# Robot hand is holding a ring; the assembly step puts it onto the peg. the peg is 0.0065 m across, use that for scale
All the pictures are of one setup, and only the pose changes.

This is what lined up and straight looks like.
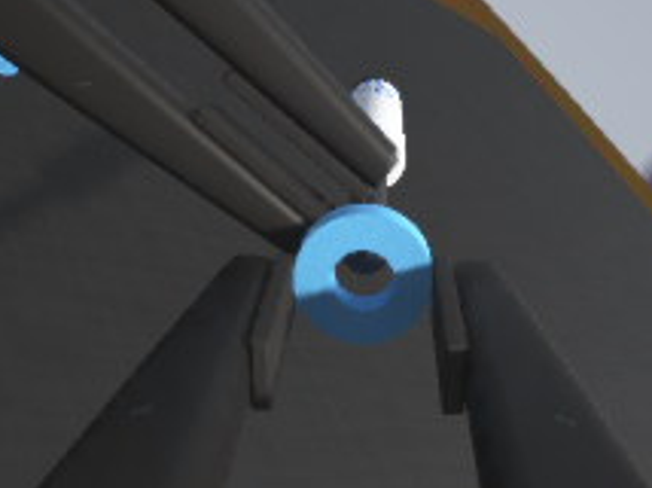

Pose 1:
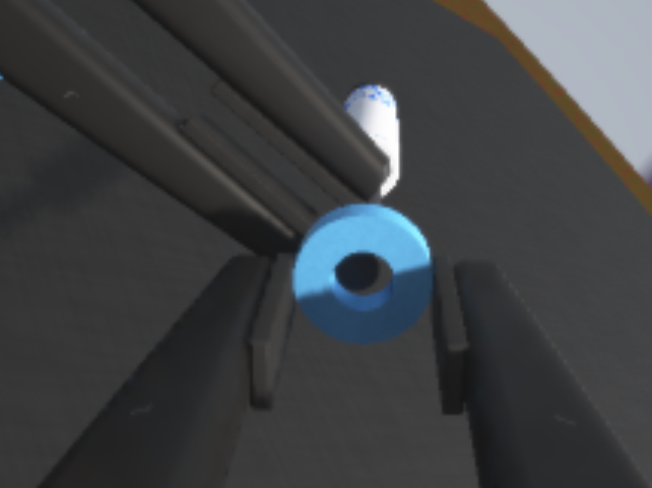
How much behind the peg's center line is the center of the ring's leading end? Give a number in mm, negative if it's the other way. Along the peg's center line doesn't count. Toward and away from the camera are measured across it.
-1.0

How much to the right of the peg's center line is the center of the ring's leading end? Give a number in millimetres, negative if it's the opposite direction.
1.0

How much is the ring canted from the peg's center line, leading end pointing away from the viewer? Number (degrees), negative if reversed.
-2

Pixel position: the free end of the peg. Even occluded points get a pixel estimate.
[356, 269]

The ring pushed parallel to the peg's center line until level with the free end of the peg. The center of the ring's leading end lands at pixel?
[363, 262]

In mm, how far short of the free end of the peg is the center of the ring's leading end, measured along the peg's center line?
1.9 mm
